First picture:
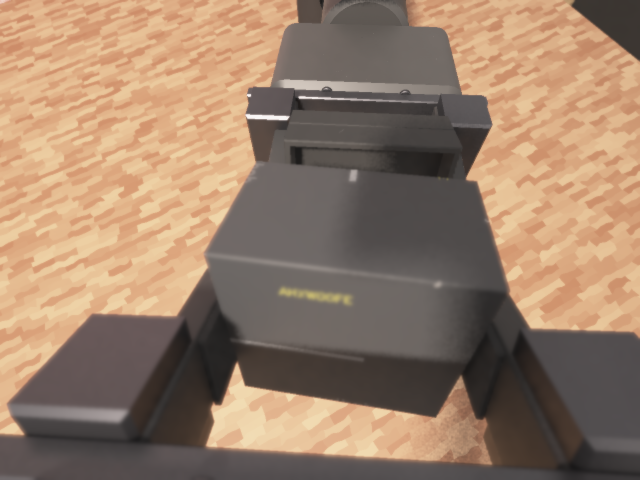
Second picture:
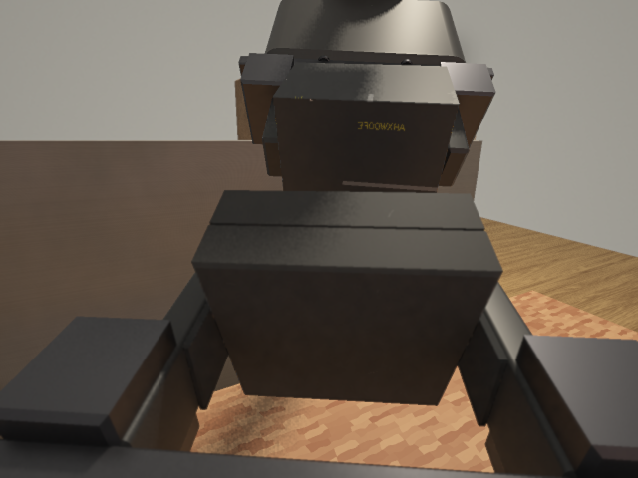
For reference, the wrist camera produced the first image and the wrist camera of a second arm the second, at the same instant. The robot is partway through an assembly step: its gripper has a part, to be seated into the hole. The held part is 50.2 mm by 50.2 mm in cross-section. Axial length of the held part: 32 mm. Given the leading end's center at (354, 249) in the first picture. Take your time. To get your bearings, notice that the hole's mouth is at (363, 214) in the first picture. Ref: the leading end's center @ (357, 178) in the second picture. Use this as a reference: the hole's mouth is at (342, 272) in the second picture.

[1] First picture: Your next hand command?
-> Tilt the part's tail end 5° to the right, pivoting on its leading end. Move the part 2.9 mm to the right and 11.7 mm away from the viewer. Then slide it straight in.
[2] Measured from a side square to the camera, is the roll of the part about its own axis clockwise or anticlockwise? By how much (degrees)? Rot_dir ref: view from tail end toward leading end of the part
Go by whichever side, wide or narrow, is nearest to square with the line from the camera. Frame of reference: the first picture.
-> 1° anticlockwise
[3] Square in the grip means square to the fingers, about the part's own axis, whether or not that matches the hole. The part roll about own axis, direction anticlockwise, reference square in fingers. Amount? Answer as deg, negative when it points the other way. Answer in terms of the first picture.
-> -3
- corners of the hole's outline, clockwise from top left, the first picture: (289, 146), (455, 153), (420, 266), (295, 259)
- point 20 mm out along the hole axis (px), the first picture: (365, 253)
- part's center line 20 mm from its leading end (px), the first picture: (347, 307)
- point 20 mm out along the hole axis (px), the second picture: (343, 226)
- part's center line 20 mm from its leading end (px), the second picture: (362, 148)
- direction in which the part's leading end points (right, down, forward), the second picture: [-0.16, 0.67, -0.72]
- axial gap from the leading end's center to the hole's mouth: 30.1 mm
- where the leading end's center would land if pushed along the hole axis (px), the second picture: (359, 243)
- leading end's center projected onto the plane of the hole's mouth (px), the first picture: (354, 187)
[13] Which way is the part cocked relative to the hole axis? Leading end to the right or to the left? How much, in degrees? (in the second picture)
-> 5° left
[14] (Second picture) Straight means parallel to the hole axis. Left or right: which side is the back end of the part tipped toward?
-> Right
